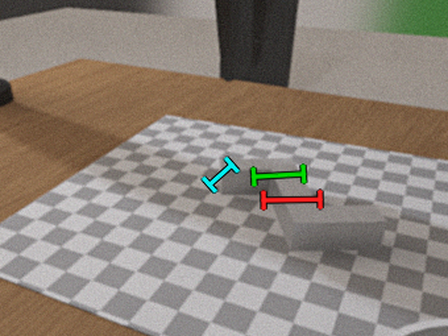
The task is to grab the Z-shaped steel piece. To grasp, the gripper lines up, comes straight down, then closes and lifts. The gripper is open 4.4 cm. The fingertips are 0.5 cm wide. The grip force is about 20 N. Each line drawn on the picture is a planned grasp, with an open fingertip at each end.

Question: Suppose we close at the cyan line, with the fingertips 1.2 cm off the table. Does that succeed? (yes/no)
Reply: no
